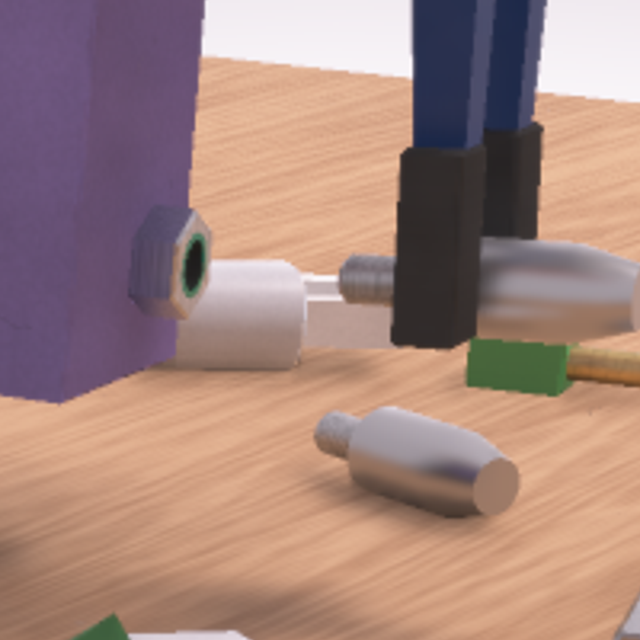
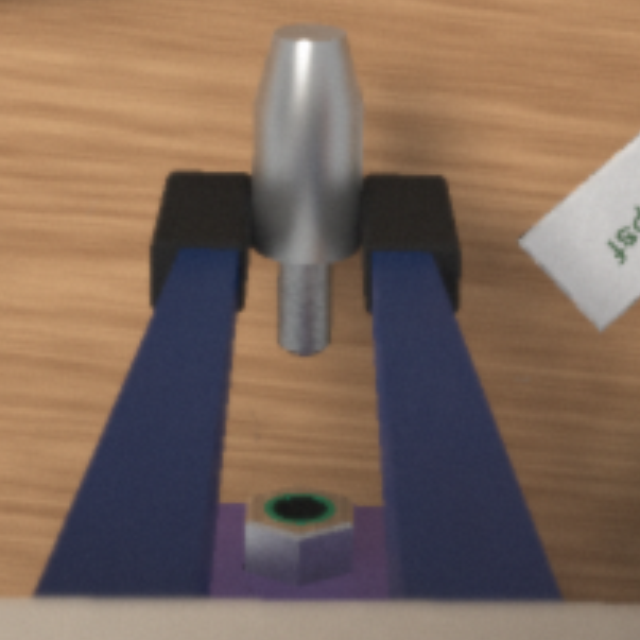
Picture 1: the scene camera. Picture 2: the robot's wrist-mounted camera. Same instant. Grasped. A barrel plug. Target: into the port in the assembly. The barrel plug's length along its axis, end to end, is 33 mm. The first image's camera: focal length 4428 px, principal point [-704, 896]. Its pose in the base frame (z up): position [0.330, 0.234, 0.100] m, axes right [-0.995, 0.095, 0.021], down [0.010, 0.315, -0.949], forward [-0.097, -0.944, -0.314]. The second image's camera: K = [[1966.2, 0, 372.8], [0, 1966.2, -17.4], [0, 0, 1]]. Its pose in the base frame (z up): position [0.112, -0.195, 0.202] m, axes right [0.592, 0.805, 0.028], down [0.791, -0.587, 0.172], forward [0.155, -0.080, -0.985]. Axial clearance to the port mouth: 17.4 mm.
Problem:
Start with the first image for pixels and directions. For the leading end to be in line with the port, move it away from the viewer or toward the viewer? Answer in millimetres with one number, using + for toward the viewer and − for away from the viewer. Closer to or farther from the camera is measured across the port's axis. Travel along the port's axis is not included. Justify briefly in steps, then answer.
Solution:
The first image: leading end at [343, 278], port at [194, 265]
The second image: leading end at [304, 348], port at [299, 508]
Let g be the gap along the axis, d the offset away from the first image's camera, and s the offset downward in the first image
s ≈ -0.6 mm
In the first image it looks 16.3 mm out along the axis: 0.94 g + 0.35 d = 16.3
In the second image it looks 0.0 mm across the axis (right is positive): -0.98 d + 0.18 s = 0.0
Solving: g = 17.4 mm, d = -0.1 mm
Answer: -0.1

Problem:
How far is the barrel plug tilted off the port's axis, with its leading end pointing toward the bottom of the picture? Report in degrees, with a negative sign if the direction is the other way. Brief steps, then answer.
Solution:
Leading end at [343, 278]
30 mm back along its center line: [615, 296]
If it were straight, that would be at [614, 310]
The difference has a component of 14.1 px toward the top of the picture
At about 9.52 px/mm, that's 14.1 / 9.52 = 1.5 mm
Its rear end leans asin(1.5 / 30) = 3° that way, so its leading end points toward the bottom of the picture
Answer: +3
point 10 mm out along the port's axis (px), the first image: [279, 275]
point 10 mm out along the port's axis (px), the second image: [302, 416]
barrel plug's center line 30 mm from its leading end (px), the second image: [309, 59]
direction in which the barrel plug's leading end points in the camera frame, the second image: [-0.03, 0.98, 0.22]
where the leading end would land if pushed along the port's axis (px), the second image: [299, 511]
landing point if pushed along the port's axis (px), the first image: [194, 260]

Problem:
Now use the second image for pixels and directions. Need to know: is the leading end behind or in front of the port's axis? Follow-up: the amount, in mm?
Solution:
in front, 0.6 mm
